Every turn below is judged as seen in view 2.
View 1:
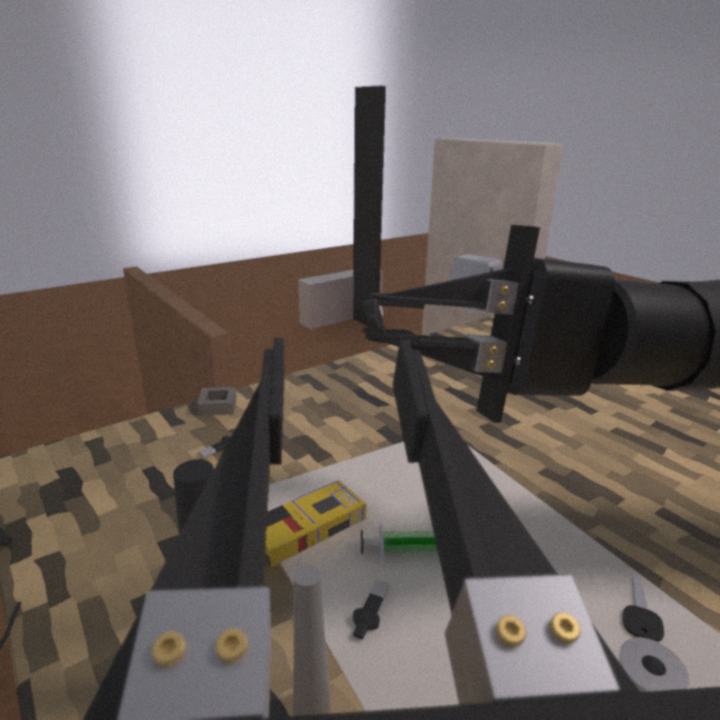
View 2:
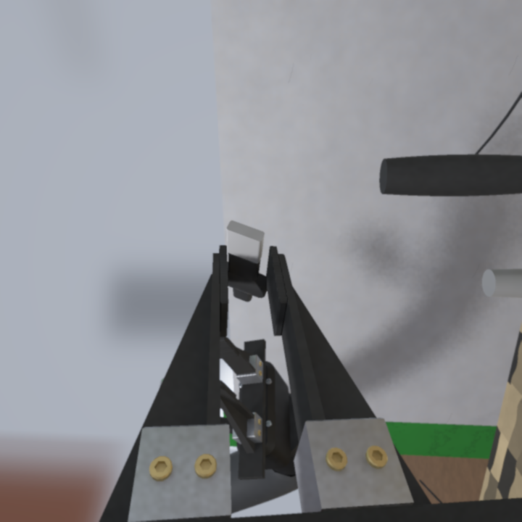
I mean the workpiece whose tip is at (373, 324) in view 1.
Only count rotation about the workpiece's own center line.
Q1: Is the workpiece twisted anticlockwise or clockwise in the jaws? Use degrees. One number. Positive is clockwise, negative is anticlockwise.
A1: 24

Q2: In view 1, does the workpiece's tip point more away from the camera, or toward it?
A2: toward

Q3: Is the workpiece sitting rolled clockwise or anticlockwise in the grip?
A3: clockwise
